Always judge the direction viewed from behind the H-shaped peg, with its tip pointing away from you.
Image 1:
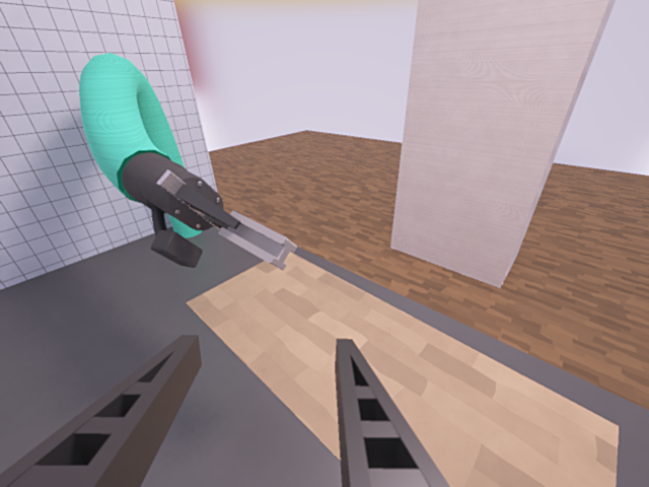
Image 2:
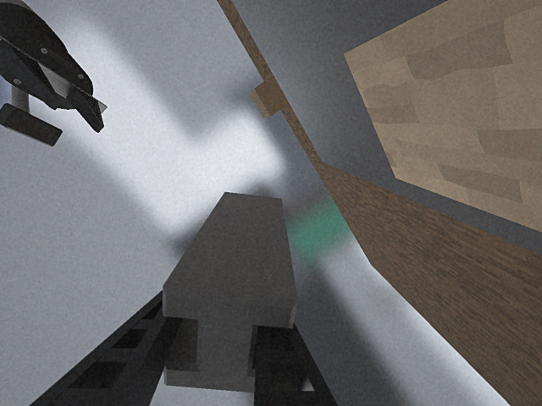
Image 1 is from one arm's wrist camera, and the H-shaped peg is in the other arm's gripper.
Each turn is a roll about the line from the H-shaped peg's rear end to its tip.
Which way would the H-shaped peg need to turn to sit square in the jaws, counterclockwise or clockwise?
Counterclockwise

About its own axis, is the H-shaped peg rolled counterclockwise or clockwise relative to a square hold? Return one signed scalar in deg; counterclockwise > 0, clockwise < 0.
-5
